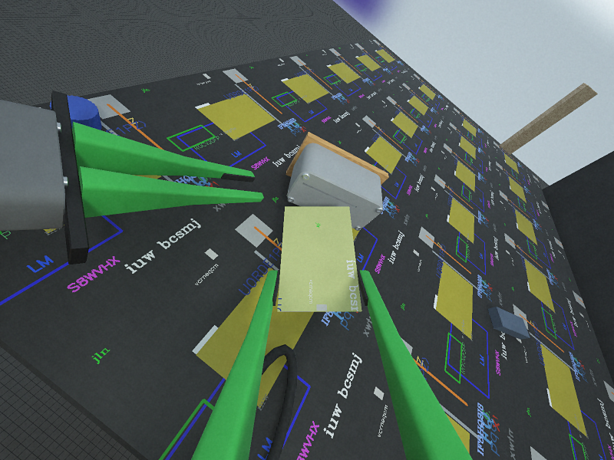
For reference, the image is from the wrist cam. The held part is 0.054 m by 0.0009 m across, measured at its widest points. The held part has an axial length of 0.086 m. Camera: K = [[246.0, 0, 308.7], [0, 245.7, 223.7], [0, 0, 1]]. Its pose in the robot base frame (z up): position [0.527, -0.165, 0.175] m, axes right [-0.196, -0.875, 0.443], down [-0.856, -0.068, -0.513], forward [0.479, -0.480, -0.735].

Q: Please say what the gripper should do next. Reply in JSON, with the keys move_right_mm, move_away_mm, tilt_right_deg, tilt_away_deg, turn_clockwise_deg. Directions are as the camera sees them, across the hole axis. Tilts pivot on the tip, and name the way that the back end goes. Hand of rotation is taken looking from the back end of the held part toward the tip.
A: {"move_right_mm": 10.4, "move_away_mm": 2.9, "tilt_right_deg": -7, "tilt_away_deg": -3, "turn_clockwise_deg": 26}

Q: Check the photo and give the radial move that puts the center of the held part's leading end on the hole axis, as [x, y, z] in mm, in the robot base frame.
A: [-3.7, -10.0, 1.7]

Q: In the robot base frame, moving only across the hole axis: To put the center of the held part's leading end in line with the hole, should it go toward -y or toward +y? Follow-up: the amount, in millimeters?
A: -y, 10.0 mm

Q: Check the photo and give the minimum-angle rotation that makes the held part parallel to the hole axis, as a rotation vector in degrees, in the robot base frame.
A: [0, 0, -7]

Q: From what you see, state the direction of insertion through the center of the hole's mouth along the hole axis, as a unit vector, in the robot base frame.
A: [0.94, -0.34, 0.00]

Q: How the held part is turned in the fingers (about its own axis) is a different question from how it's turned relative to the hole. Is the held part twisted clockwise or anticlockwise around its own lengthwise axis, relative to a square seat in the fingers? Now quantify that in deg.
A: 0.0°

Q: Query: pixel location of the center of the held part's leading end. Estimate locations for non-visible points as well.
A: (317,206)

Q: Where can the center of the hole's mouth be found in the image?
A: (330,195)

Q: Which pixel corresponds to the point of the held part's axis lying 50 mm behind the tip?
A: (318,260)

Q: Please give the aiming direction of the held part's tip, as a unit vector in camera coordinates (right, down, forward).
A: [0.00, -0.82, 0.57]

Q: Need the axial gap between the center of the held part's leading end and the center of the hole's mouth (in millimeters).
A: 17.6 mm

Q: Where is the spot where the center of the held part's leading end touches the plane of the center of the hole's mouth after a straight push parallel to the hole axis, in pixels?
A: (319,192)

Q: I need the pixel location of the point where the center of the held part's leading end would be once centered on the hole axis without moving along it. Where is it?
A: (329,210)
